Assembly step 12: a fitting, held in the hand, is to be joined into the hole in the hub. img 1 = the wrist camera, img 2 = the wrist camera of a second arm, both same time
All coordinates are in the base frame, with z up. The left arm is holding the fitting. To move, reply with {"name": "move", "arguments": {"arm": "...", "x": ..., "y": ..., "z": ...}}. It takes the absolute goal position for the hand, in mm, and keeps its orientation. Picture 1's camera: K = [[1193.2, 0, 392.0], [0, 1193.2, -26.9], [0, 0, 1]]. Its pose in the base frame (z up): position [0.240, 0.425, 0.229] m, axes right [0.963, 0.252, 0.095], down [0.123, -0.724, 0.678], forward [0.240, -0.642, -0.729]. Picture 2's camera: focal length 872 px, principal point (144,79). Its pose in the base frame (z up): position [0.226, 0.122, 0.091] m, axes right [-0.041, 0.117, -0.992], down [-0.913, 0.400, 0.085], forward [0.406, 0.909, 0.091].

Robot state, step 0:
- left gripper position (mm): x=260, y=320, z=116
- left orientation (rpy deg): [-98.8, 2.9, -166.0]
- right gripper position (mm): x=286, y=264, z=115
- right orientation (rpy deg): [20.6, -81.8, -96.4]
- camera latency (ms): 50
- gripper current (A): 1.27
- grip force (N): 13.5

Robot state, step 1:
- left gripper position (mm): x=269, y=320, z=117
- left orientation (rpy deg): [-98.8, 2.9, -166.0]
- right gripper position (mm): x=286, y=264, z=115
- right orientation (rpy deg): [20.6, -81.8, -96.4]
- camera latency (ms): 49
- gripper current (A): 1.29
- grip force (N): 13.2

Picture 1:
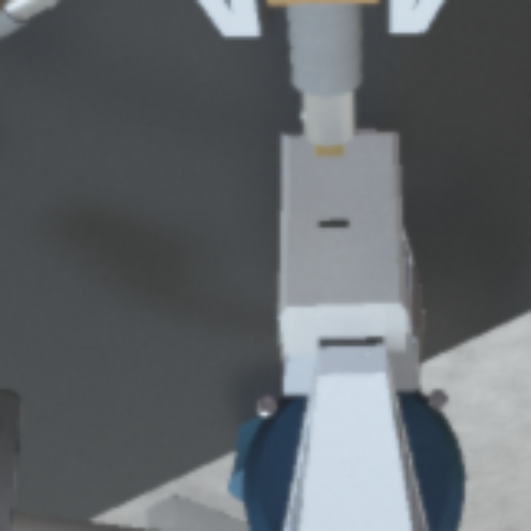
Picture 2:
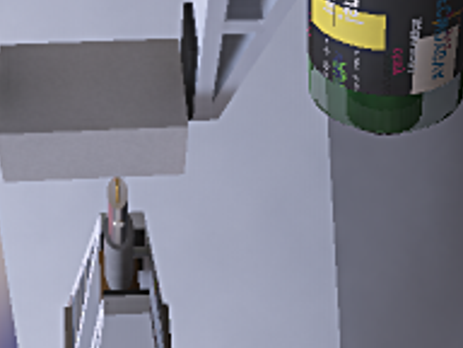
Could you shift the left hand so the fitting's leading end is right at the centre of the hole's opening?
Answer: {"name": "move", "arguments": {"arm": "left", "x": 272, "y": 308, "z": 121}}

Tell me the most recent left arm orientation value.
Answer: [-98.8, 2.9, -166.0]

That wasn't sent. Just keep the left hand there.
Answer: {"name": "move", "arguments": {"arm": "left", "x": 269, "y": 320, "z": 117}}
